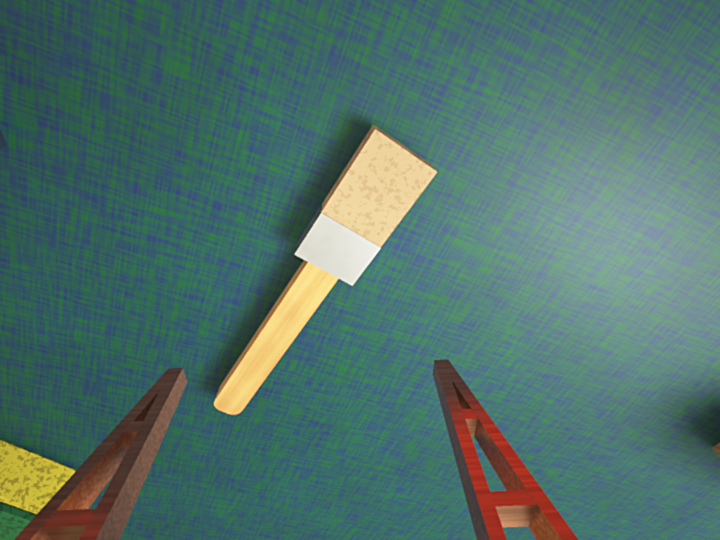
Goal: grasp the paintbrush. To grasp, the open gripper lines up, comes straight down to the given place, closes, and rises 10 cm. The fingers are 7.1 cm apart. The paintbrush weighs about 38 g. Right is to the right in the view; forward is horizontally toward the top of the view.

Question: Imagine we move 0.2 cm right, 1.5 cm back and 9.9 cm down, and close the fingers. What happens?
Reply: It's held firmly, and lifts cleanly.

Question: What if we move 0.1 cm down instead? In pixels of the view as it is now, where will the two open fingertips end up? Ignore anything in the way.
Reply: (186, 372) and (432, 364)

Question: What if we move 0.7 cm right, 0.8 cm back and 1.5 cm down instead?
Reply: (226, 360) and (442, 353)

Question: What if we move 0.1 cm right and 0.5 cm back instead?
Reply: (193, 387) and (436, 379)

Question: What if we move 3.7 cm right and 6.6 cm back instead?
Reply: (324, 504) and (515, 495)
